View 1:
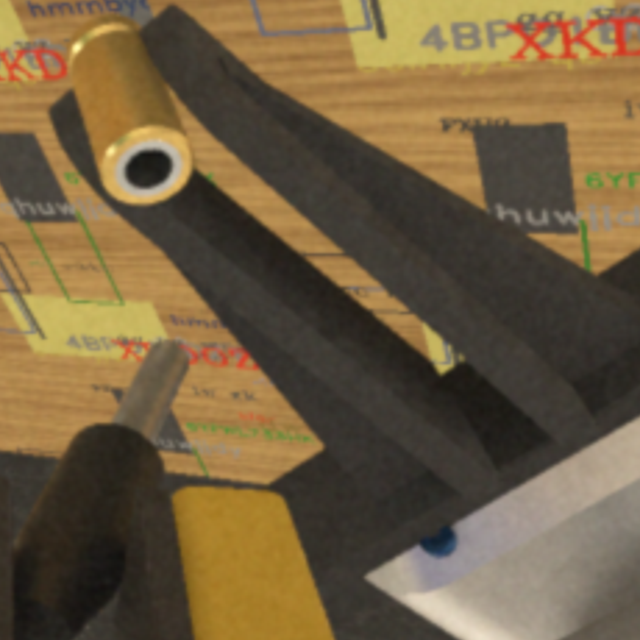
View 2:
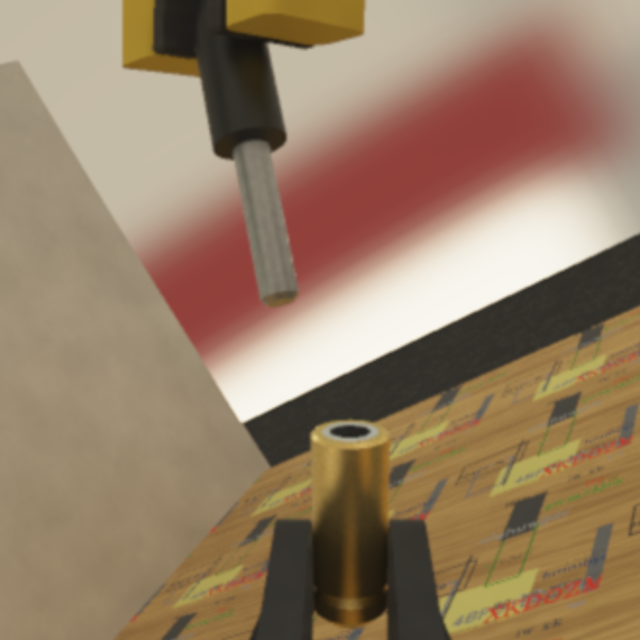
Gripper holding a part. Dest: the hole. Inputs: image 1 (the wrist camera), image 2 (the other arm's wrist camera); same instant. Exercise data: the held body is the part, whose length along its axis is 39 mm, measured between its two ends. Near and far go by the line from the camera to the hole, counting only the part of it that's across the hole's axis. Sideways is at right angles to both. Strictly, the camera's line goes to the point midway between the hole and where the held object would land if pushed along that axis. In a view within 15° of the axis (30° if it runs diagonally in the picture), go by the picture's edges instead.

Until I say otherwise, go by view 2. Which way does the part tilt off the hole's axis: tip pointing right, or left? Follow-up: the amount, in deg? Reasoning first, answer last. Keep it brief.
Tip at (281, 302)
30 mm back along its center line: (232, 50)
If it were straight, that would be at (278, 4)
The difference has a component of 53.9 px left
At about 9.6 px/mm, that's 53.9 / 9.6 = 5.6 mm
Its tail end leans asin(5.6 / 30) = 11° that way, so its tip points right
Answer: Right, 11°

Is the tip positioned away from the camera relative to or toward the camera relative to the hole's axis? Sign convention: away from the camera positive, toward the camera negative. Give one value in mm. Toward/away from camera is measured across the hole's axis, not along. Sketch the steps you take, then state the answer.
View 2: tip at (281, 302), hole at (350, 431)
View 1: tip at (169, 357), hole at (148, 168)
Let g be the gap along the axis, d the offset away from view 2's camera, and s the offset to the right in view 2
s ≈ -7.2 mm
In view 2 it looks 13.0 mm out along the axis: 0.94 g + 0.33 d + 0.01 s = 13.0
In view 1 it looks 16.7 mm out along the axis: 0.59 g - 0.73 d - 0.34 s = 16.7
Solving: g = 16.2 mm, d = -6.5 mm
Answer: -6.5

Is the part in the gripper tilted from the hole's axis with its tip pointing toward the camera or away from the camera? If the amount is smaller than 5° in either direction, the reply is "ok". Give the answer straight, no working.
Toward
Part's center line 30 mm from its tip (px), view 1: (71, 554)
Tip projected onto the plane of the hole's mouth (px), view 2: (284, 452)
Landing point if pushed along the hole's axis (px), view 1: (135, 249)

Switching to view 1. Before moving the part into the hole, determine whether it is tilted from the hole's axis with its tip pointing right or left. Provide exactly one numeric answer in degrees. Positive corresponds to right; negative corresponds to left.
21

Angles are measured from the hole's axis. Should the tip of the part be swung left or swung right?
It should be swung left.
